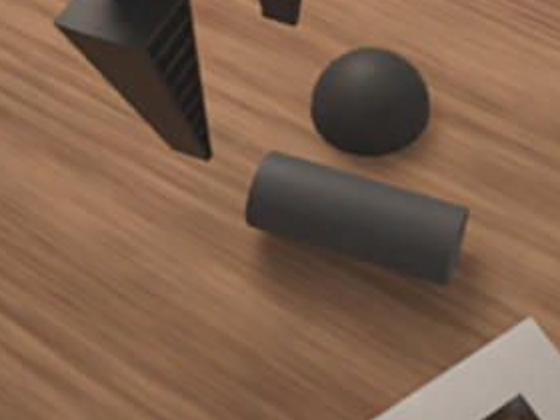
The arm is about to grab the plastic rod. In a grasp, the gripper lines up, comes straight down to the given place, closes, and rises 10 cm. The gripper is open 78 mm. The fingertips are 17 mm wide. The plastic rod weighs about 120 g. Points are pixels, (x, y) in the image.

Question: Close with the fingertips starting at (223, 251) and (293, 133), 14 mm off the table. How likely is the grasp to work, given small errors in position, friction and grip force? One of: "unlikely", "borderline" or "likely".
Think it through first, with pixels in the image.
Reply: Way in: clear.
The fingers overlap it by 27 mm from their tips.
Width at the pads: 40 mm
Once gripped, the pads press on it head-on.
Weight: about 120 g
Center of mass: (358, 217), 51 mm horizontally from the middle of where it's gripped
The pads can hold that.
Answer: likely
